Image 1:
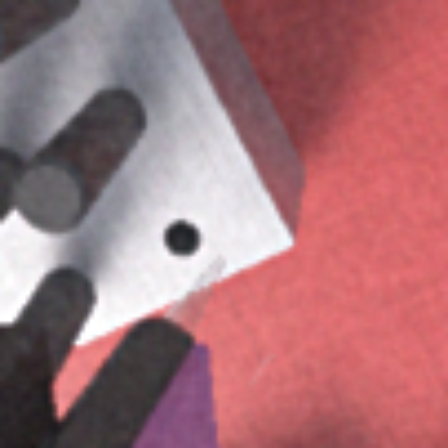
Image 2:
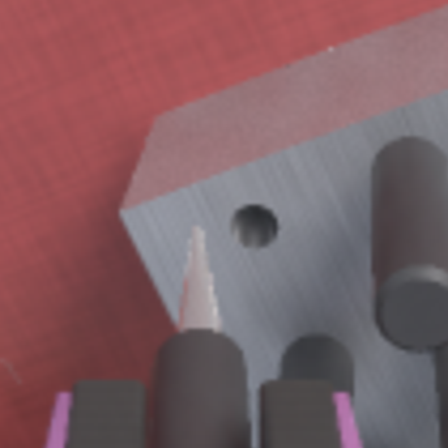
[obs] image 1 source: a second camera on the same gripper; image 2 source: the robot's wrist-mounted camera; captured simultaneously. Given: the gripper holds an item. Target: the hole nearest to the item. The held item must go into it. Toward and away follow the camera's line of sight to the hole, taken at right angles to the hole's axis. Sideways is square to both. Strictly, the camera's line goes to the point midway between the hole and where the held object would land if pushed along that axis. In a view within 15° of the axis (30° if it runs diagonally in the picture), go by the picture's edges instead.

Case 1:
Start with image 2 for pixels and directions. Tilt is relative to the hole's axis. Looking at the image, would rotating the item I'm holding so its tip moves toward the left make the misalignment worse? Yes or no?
Yes
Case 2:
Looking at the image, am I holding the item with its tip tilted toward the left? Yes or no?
Yes
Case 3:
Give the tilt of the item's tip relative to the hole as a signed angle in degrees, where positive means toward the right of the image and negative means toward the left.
-6°
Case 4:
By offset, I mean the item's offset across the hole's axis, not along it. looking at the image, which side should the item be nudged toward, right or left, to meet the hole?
right
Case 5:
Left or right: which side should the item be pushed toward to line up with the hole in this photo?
right
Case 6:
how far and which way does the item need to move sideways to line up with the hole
7.4 mm right
